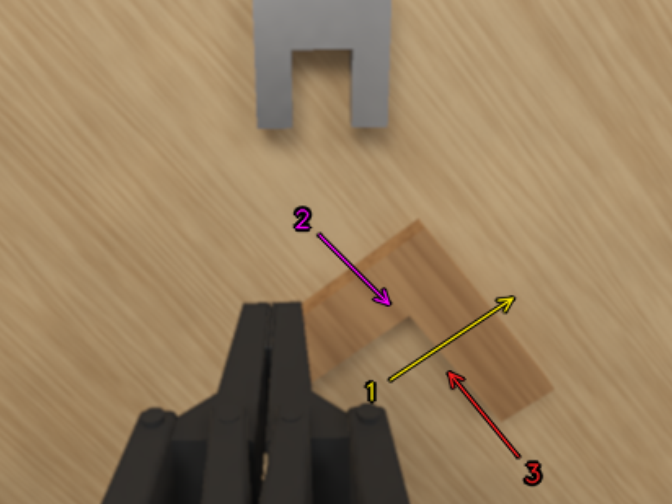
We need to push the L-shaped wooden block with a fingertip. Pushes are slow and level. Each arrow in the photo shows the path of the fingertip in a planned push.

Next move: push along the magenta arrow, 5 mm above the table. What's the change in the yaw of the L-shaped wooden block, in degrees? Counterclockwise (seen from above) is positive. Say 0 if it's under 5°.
0
